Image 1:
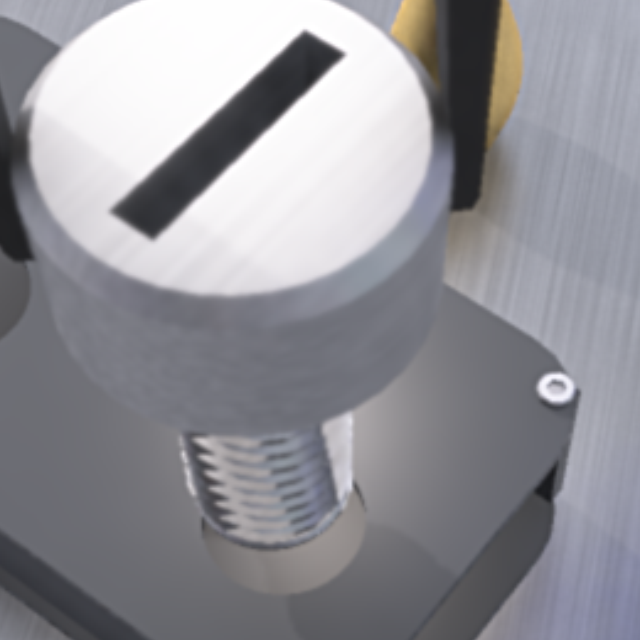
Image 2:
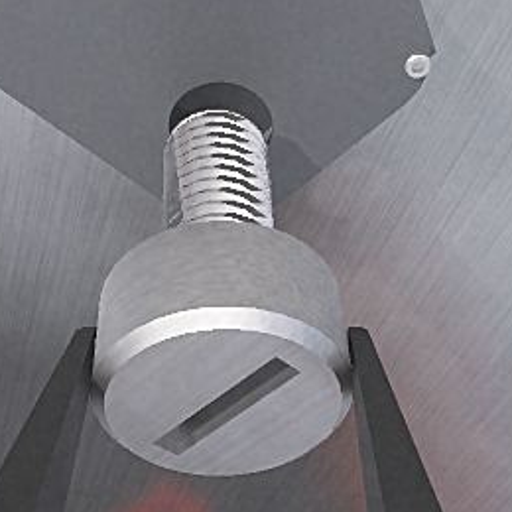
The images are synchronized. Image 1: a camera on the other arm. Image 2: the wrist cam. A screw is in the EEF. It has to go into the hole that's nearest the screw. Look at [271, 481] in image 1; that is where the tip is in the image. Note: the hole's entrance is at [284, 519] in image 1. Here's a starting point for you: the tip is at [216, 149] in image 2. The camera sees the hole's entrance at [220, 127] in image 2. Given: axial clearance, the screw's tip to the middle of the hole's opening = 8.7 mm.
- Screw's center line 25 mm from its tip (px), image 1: [259, 371]
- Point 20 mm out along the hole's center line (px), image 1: [271, 441]
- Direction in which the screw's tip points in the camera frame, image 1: [-0.04, 0.43, 0.90]
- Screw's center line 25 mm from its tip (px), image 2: [218, 235]
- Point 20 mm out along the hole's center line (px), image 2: [220, 190]
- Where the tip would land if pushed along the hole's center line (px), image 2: [216, 124]
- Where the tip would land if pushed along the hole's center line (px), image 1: [277, 514]

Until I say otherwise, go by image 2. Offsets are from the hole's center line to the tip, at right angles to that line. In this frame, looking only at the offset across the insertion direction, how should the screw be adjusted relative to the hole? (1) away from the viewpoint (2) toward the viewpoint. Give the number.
1

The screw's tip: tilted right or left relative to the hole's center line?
Left

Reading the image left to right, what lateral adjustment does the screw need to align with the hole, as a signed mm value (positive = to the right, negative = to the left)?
+0.8 mm
